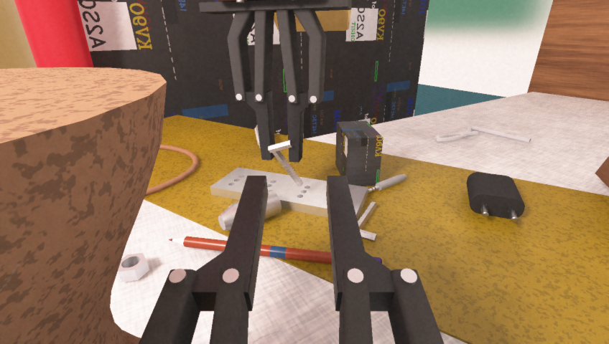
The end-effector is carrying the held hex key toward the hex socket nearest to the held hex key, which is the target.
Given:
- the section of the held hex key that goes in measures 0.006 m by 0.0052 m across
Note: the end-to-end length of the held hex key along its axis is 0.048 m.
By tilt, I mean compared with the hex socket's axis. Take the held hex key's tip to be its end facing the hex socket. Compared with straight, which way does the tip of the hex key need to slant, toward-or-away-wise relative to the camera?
Toward the camera

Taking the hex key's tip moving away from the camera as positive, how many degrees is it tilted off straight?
20°

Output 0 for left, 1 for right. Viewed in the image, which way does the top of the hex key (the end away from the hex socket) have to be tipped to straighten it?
1

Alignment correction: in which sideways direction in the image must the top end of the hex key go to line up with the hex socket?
Right

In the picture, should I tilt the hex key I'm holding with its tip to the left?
Yes
